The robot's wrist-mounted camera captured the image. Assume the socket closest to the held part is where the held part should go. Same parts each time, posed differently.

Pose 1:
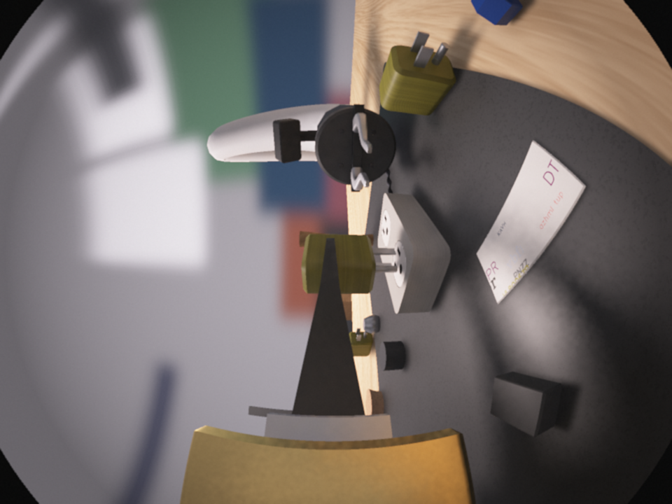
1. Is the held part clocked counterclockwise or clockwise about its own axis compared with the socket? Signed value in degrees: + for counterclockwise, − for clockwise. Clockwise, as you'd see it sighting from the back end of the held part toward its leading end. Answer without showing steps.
0
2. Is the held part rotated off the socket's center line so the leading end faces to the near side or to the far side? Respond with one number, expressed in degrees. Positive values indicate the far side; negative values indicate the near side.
0
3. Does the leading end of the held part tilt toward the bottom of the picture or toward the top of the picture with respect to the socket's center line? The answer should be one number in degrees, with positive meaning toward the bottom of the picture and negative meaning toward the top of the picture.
0
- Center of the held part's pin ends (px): (395, 263)

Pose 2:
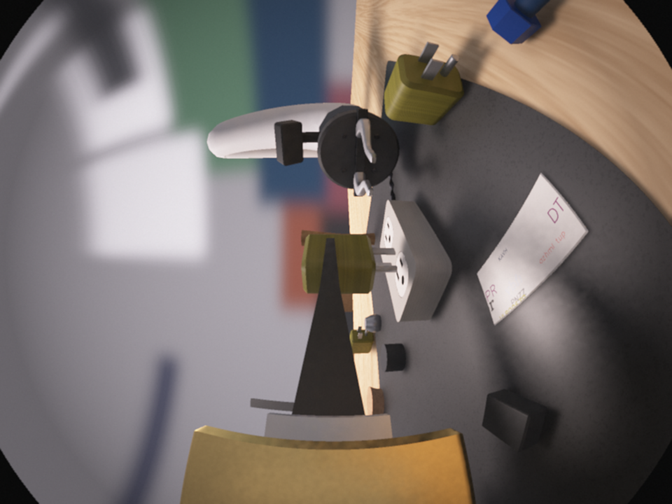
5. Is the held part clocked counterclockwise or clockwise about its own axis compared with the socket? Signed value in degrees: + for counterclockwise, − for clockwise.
2
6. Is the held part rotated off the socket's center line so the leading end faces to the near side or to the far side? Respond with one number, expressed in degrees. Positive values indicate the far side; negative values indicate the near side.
0
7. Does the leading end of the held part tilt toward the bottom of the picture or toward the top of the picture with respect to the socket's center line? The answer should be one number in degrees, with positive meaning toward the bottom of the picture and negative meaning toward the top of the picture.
0
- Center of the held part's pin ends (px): (395, 263)

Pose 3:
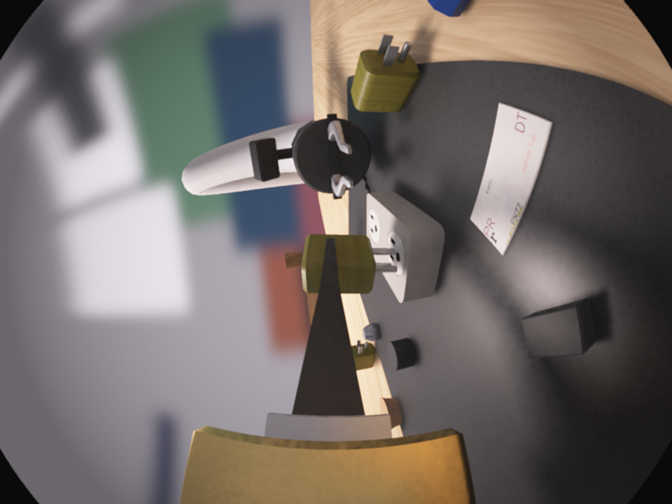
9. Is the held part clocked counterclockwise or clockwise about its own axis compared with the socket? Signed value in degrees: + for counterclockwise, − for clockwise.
-7
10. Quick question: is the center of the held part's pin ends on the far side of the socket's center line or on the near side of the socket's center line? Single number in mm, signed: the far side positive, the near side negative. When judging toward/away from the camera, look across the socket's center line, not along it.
-3
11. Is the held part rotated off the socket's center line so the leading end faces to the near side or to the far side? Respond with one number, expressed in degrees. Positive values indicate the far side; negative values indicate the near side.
-5
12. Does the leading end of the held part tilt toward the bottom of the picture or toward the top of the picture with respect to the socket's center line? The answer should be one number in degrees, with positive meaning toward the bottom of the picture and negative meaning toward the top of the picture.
8
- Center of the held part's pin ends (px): (395, 263)

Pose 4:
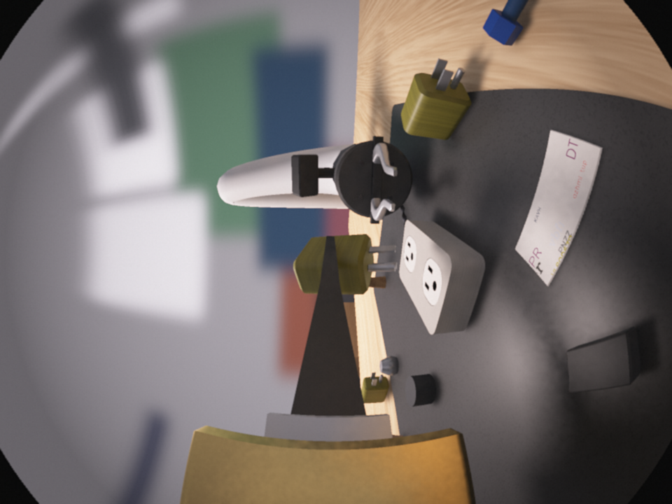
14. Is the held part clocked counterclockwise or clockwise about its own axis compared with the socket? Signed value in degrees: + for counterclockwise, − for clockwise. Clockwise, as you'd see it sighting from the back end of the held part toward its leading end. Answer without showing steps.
-9
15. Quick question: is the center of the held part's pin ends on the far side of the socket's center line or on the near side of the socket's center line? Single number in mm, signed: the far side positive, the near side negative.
-5
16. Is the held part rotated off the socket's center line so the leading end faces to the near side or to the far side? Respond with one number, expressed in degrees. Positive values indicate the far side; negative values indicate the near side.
-20
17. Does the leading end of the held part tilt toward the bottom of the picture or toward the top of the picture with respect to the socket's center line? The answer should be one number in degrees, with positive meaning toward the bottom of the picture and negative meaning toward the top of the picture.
-1
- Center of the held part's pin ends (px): (395, 261)

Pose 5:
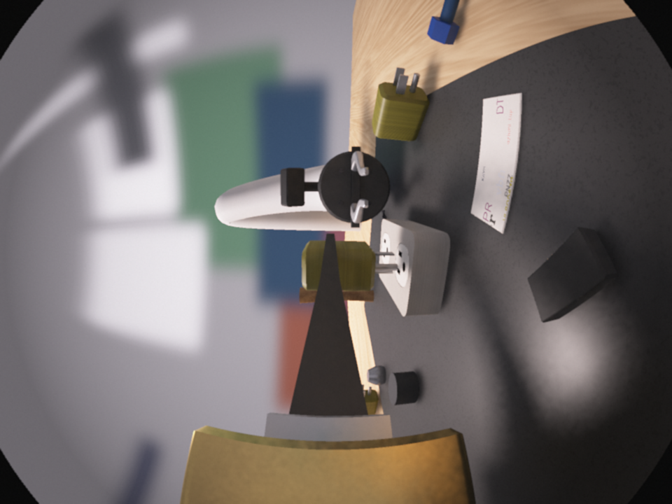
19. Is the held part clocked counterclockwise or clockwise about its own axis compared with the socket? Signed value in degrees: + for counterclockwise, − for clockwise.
0
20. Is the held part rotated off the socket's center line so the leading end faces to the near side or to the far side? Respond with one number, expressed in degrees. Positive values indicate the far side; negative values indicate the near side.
0
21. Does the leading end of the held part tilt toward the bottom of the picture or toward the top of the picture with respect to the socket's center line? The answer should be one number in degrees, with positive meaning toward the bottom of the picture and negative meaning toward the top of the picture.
0
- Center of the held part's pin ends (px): (394, 264)
